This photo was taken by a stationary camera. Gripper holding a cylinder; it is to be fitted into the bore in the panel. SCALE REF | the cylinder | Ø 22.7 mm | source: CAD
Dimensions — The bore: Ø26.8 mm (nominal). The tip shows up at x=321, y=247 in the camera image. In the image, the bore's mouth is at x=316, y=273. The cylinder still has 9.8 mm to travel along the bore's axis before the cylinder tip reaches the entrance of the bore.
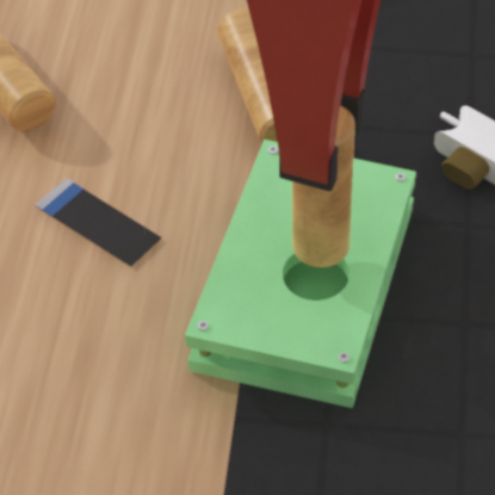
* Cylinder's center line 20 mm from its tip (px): x=321, y=215
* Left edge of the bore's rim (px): x=282, y=273
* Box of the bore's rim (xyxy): [282, 247, 349, 300]
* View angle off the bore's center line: 37°
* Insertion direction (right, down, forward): [-0.07, 0.63, 0.77]
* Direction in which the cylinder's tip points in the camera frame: [-0.07, 0.63, 0.77]
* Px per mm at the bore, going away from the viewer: 2.0
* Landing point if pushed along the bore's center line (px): x=320, y=262
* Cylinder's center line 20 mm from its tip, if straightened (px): x=321, y=215

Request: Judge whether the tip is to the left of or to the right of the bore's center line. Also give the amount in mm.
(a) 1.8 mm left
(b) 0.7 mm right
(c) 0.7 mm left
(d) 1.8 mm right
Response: d

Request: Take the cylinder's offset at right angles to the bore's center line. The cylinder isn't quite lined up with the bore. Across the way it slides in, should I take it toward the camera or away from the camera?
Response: toward

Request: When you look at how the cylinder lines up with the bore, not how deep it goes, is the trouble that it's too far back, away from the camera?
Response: Yes

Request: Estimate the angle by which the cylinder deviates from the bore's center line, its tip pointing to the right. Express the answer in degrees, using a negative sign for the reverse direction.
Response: 0
